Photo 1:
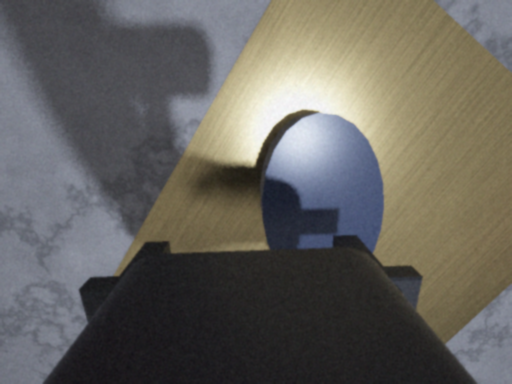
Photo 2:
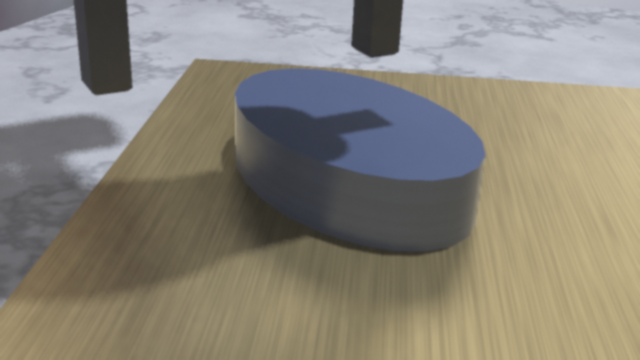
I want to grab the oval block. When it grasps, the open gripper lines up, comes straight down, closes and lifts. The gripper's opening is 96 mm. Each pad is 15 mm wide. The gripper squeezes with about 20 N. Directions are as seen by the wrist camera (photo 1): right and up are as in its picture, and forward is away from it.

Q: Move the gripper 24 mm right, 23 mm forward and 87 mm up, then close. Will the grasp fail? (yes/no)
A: yes

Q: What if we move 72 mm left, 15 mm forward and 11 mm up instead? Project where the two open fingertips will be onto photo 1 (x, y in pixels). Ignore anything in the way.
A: (68, 228) and (215, 223)

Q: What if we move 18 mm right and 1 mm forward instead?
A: (202, 250) and (360, 245)

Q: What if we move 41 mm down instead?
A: (171, 318) and (331, 312)

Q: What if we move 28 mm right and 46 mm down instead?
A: (218, 327) and (378, 321)
